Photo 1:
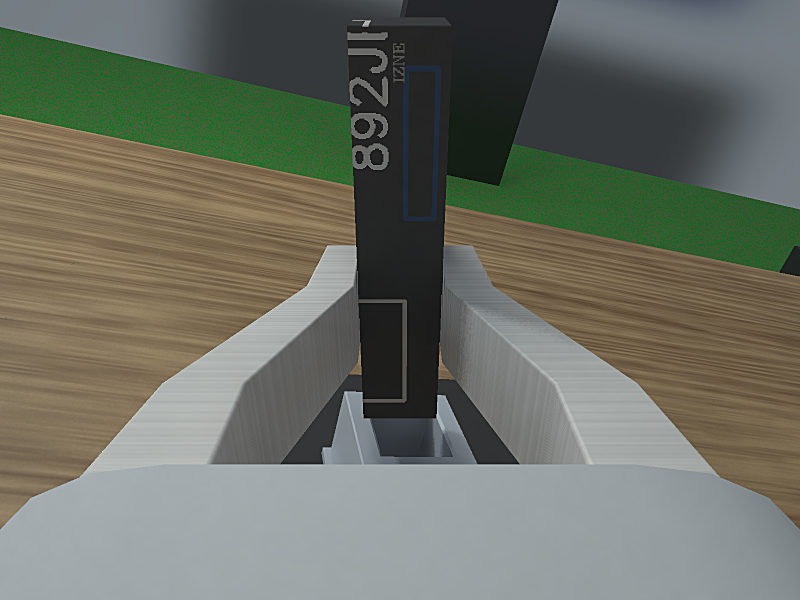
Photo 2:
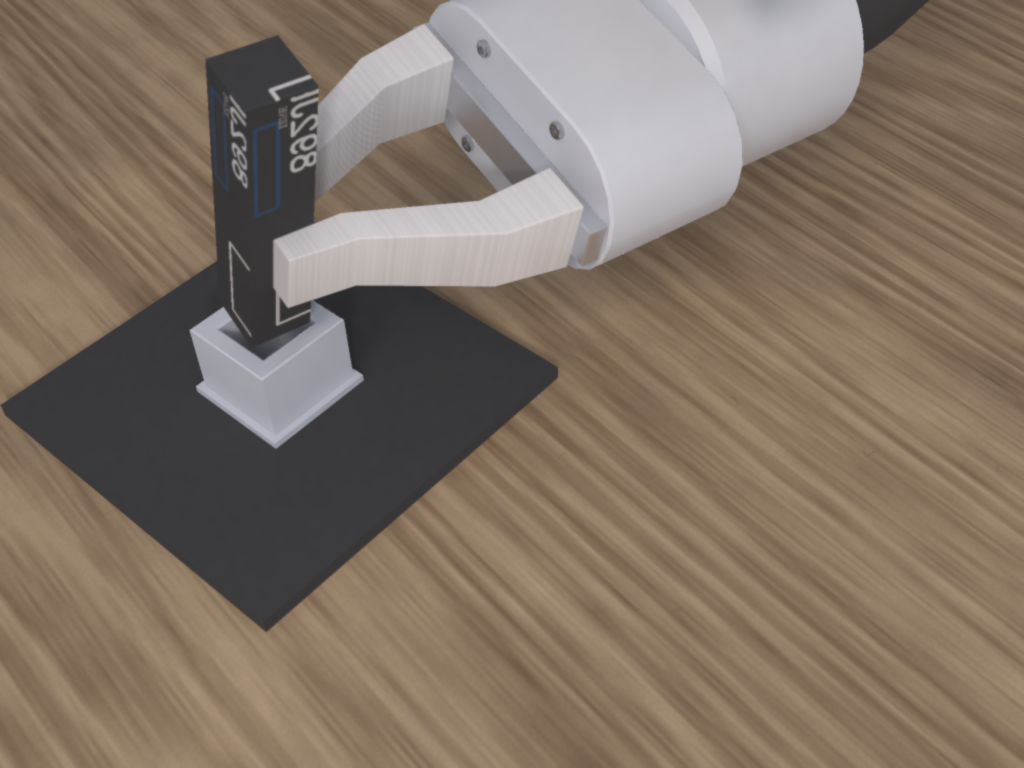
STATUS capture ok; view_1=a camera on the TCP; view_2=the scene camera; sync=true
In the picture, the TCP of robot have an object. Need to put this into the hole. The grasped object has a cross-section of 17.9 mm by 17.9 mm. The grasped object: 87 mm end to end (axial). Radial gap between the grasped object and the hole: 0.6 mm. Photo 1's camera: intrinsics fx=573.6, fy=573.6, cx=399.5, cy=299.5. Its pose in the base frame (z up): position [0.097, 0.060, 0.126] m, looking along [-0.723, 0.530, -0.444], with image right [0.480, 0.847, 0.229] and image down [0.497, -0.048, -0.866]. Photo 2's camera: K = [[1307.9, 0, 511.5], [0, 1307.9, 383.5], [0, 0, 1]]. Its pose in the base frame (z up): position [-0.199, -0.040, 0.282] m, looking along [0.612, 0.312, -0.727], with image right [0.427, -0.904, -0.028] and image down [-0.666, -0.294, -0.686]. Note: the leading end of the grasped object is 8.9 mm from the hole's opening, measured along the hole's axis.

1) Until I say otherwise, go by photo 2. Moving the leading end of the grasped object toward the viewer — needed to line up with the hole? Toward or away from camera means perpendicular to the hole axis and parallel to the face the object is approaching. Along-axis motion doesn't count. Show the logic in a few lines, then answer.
Photo 2: tip at (264, 312), hole at (266, 324)
Photo 1: tip at (400, 395), hole at (409, 428)
Let g be the gap along the axis, d the offset away from photo 2's camera, and s the offset to the right in photo 2
s ≈ 0.3 mm
In photo 2 it looks 3.2 mm out along the axis: 0.74 g + 0.68 d = 3.2
In photo 1 it looks -4.9 mm across the axis (right is positive): 0.99 d - 0.12 s = -4.9
Solving: g = 8.8 mm, d = -4.9 mm
Answer: no
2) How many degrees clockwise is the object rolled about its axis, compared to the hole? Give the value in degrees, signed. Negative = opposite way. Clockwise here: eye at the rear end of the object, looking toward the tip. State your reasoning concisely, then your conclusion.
Across its tip, its midline runs from (235, 325) to (293, 299)
Matched to the hole, that would run from (239, 330) to (289, 294)
So it's rolled about 13° clockwise
Answer: 13
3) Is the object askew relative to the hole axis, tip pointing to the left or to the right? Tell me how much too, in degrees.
7 deg left
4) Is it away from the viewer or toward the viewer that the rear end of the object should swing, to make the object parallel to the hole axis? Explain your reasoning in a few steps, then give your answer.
Tip at (264, 312)
50 mm back along its center line: (263, 187)
If it were straight, that would be at (231, 163)
The difference has a component of 24.8 px toward the viewer
At about 2.5 px/mm, that's 24.8 / 2.5 = 9.9 mm
Its rear end leans asin(9.9 / 50) = 11° that way, so its tip points away from the viewer
Answer: away
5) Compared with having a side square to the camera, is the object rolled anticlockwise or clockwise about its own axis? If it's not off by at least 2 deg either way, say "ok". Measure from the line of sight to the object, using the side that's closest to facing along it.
anticlockwise
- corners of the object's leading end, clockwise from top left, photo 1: (367, 374), (432, 374), (436, 419), (363, 419)
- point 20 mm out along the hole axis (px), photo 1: (428, 366)
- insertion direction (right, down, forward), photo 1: [-0.23, 0.87, 0.44]
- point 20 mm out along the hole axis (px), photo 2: (254, 270)
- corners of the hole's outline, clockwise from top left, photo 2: (218, 327), (269, 291), (315, 320), (263, 358)
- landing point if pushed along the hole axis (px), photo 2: (270, 335)
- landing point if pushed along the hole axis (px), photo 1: (392, 422)
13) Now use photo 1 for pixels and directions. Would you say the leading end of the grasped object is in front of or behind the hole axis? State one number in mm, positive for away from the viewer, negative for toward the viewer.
0.4
